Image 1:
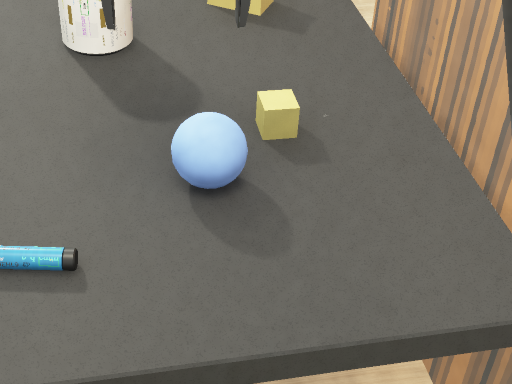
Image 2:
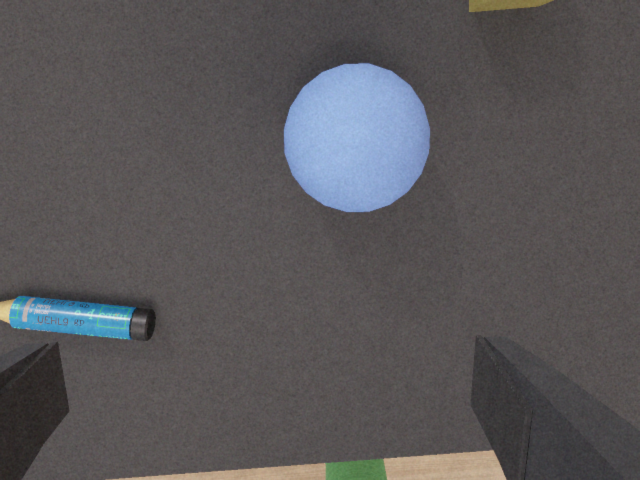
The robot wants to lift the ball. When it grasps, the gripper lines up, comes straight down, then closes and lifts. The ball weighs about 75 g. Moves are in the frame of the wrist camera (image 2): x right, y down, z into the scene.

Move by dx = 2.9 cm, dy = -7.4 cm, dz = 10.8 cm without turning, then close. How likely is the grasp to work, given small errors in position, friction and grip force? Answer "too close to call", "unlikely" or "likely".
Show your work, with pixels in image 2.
Open fingertips: (266, 127) and (462, 125)
Their height above the table: 3.8 cm
Way in: clear.
The fingers overlap it by 2.4 cm from their tips.
Width at the pads: 5.9 cm
Once gripped, the pads press on it about 10° from head-on.
Weight: about 75 g
Center of mass: (356, 140), 0.6 cm horizontally from the middle of where it's gripped
The pads can hold that.
Answer: likely

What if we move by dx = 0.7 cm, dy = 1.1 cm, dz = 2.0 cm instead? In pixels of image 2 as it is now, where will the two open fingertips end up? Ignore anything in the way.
(136, 402) and (476, 397)

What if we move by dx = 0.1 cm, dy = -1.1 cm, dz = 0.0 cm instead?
(70, 319) and (478, 313)

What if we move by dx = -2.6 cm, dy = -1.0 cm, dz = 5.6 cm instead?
(71, 295) and (333, 291)

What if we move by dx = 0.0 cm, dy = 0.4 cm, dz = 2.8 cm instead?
(120, 362) and (439, 358)

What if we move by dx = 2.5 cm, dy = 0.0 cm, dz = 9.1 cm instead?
(253, 311) and (467, 308)

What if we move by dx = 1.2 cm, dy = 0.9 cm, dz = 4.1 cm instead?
(181, 368) and (470, 364)

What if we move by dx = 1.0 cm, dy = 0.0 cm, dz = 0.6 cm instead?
(125, 368) and (510, 363)

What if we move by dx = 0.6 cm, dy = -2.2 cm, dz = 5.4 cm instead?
(174, 257) and (439, 253)
